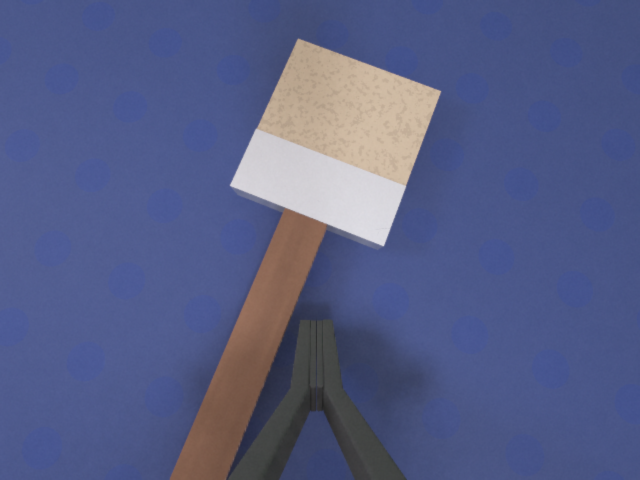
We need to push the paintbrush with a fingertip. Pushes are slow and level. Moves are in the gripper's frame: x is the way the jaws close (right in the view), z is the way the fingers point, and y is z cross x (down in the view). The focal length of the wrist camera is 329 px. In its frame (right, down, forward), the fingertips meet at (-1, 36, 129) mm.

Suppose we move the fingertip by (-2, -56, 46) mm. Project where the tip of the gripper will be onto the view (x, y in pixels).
(312, 154)

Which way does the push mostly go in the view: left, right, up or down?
up

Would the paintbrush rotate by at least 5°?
No

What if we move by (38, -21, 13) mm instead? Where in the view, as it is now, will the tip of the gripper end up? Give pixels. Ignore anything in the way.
(411, 267)

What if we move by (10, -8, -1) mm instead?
(343, 319)

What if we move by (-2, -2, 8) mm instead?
(312, 313)
